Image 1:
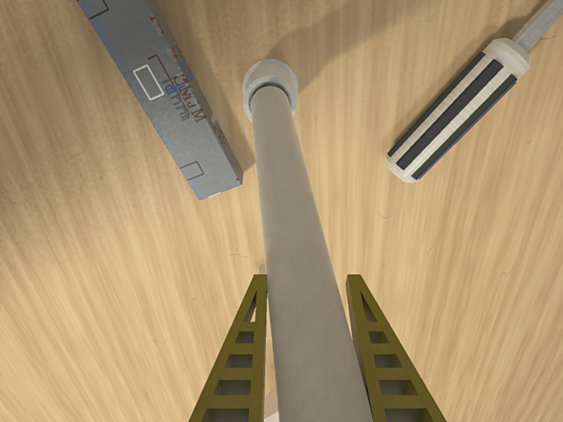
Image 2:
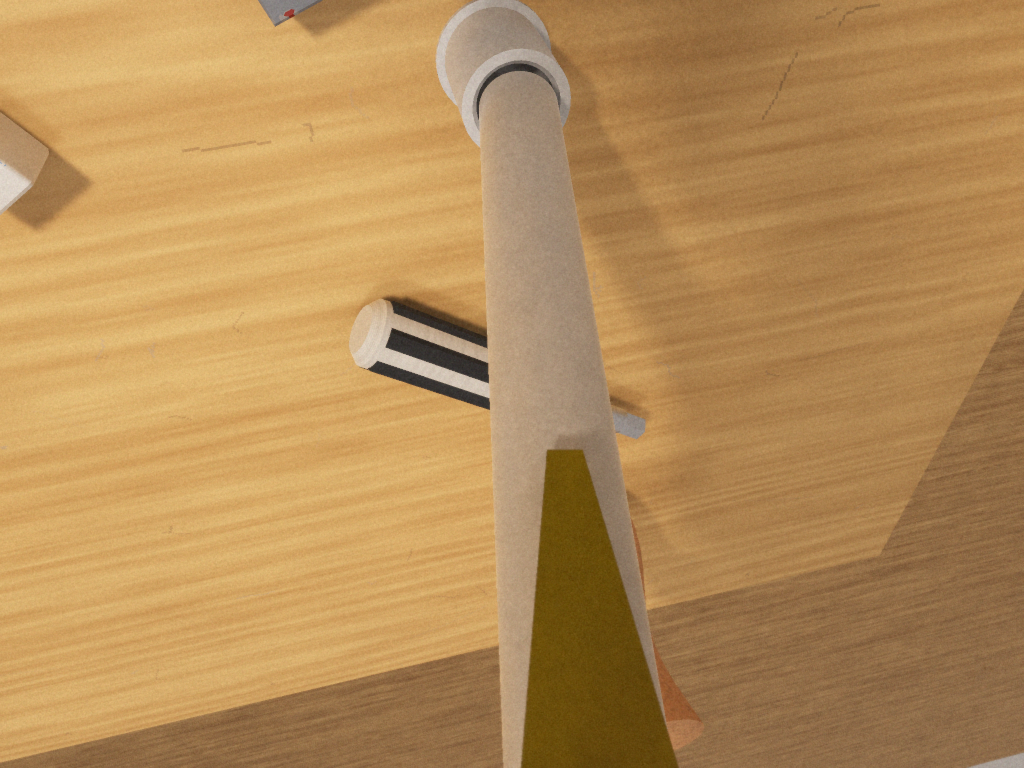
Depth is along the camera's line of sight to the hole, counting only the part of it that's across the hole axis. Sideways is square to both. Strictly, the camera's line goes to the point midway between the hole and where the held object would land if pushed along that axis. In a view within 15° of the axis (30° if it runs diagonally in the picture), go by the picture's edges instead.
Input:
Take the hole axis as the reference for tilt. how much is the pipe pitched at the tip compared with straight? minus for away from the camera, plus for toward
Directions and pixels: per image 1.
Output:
+9°
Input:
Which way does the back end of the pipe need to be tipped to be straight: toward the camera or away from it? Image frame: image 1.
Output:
The back end needs to be tipped toward the camera.
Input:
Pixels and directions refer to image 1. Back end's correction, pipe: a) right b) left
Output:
b
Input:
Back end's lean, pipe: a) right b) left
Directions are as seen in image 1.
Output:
a
